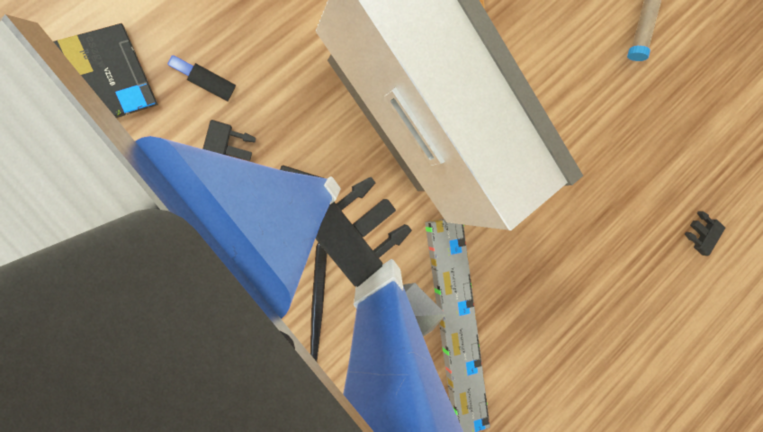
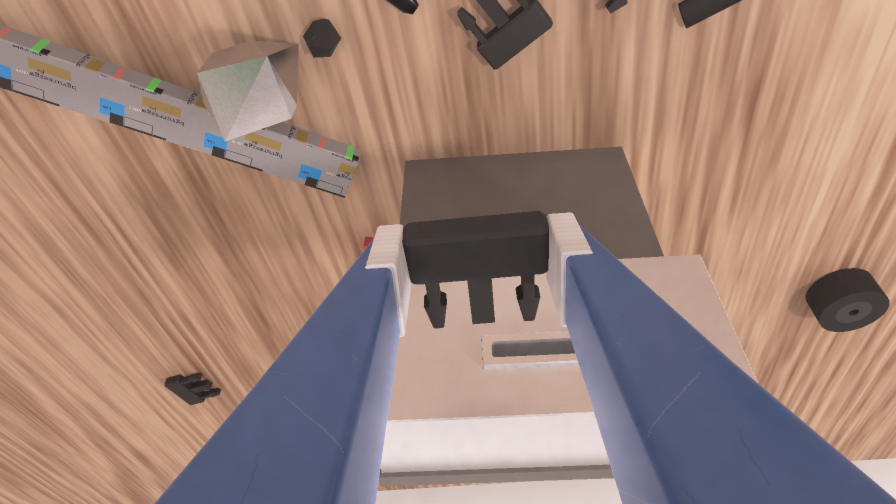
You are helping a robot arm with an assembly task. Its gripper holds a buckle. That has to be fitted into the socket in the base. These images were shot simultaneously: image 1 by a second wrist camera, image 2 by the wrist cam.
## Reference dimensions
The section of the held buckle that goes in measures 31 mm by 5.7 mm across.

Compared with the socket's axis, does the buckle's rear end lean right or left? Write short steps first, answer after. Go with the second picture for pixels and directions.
Leading end at (483, 316)
30 mm back along its center line: (475, 234)
If it were straight, that would be at (479, 237)
The difference has a component of 4.2 px left
At about 4.15 px/mm, that's 4.2 / 4.15 = 1.0 mm
Its rear end leans asin(1.0 / 30) = 2° that way, so its leading end points right
Answer: left

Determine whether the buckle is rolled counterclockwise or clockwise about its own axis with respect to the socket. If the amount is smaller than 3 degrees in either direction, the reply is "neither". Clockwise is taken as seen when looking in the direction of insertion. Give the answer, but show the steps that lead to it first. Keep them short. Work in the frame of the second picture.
Across its leading end, its midline runs from (433, 320) to (533, 312)
Matched to the socket, that would run from (433, 320) to (533, 313)
So it's rolled about 1° counterclockwise
Answer: neither

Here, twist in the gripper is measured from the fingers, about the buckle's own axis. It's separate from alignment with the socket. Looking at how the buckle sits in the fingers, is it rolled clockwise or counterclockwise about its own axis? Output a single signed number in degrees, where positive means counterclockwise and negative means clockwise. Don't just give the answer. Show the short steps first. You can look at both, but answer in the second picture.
Across its leading end, its midline runs from (433, 320) to (533, 312)
Square in the fingers, that would run from (433, 320) to (533, 312)
So it's rolled about 0°
Answer: 0

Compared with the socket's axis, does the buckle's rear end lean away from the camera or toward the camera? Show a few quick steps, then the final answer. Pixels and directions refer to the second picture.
Leading end at (483, 316)
30 mm back along its center line: (475, 234)
If it were straight, that would be at (479, 237)
The difference has a component of 3.5 px away from the camera
At about 2.83 px/mm, that's 3.5 / 2.83 = 1.2 mm
Its rear end leans asin(1.2 / 30) = 2° that way, so its leading end points toward the camera
Answer: away

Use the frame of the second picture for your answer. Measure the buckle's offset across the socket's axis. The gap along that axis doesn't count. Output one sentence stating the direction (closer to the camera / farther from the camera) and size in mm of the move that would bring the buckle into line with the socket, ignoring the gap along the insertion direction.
Move it 12.1 mm farther from the camera.

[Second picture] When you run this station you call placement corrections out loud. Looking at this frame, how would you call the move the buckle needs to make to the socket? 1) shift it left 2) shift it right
2
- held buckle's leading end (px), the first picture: (390, 204)
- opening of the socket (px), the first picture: (412, 129)
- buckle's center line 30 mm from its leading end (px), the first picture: (333, 250)
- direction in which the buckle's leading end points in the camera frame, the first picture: [0.77, -0.63, 0.13]
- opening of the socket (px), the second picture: (540, 347)
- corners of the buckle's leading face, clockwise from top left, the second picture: (433, 313), (532, 305), (535, 320), (433, 328)
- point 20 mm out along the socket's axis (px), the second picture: (542, 307)
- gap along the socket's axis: 29.8 mm
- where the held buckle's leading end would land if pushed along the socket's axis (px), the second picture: (486, 377)
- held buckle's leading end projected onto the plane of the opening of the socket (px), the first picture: (444, 161)
